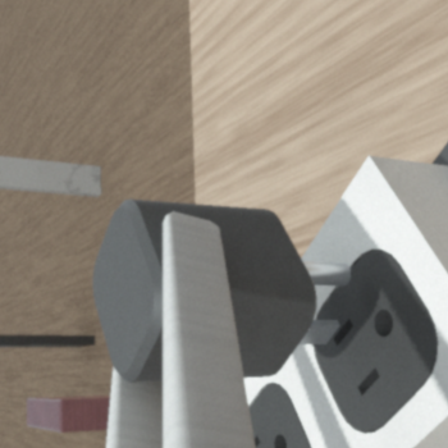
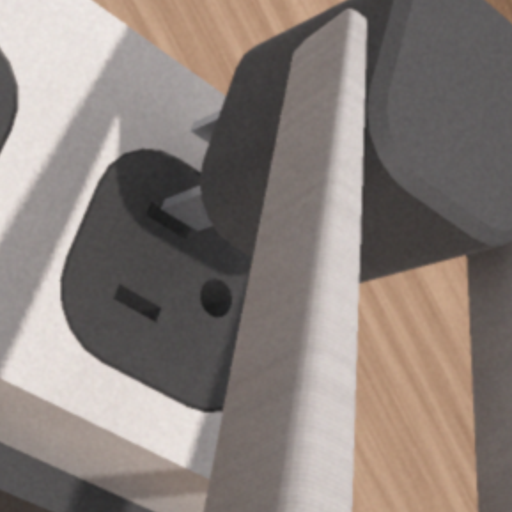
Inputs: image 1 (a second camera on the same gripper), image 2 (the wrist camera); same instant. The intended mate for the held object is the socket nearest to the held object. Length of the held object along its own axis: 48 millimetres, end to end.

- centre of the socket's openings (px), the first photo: (368, 341)
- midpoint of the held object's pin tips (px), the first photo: (331, 293)
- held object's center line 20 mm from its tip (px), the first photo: (250, 292)
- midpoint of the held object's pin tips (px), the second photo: (222, 194)
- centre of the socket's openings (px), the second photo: (183, 278)
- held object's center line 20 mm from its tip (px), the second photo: (314, 159)
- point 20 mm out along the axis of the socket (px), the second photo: (276, 247)
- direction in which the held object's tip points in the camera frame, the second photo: [-0.71, 0.28, 0.65]
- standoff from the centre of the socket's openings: 3 mm
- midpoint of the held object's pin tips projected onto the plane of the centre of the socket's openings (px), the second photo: (210, 198)
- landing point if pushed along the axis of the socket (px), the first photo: (342, 293)

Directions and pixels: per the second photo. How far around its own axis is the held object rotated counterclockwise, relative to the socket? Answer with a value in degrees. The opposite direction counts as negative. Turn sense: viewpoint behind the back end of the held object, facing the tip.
1

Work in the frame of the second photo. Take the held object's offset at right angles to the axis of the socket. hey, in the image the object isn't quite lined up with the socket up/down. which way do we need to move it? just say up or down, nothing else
down

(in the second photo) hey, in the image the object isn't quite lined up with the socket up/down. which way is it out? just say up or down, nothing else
up

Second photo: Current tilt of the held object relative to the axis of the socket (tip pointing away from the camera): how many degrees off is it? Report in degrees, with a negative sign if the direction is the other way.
1

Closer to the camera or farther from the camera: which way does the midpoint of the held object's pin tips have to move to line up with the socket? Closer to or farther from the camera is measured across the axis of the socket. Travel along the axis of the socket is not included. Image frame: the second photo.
closer
